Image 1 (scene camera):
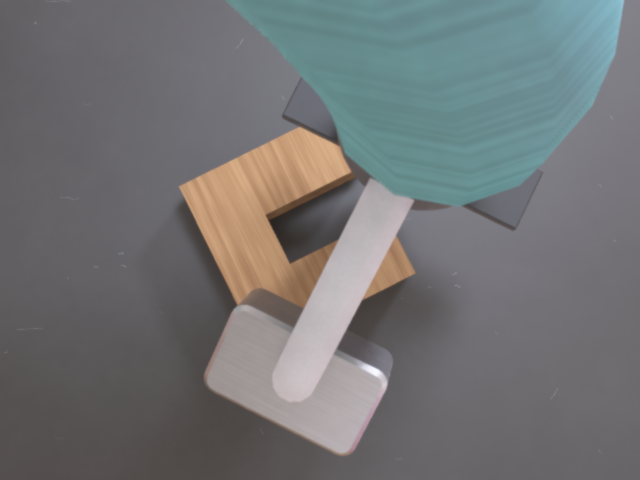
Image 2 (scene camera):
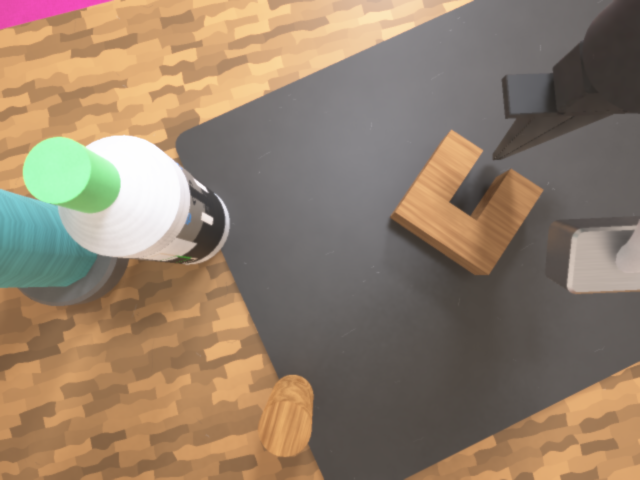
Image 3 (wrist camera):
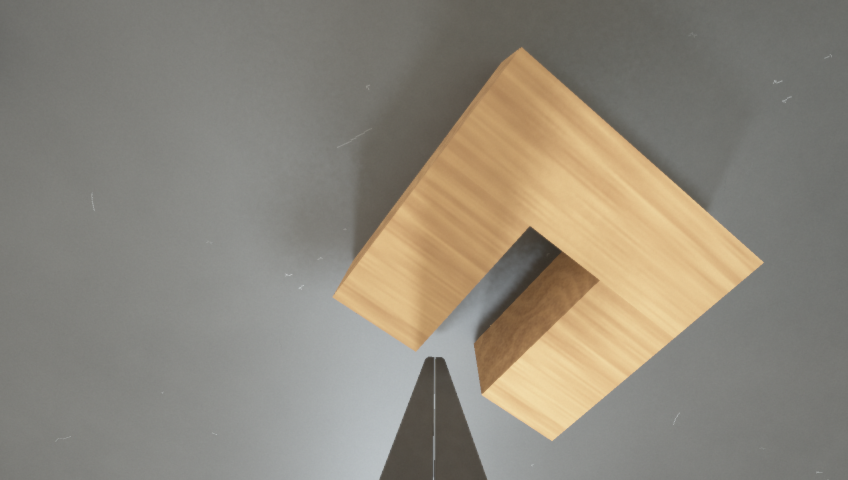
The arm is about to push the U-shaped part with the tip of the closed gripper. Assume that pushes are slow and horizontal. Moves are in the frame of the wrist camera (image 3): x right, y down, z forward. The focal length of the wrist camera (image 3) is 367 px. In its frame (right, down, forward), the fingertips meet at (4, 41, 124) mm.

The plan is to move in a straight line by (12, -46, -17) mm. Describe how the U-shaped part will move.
It slides, and turns clockwise by about 20° (seen from above).

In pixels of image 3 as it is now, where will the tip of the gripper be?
(477, 223)

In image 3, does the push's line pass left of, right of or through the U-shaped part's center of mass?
Left of it
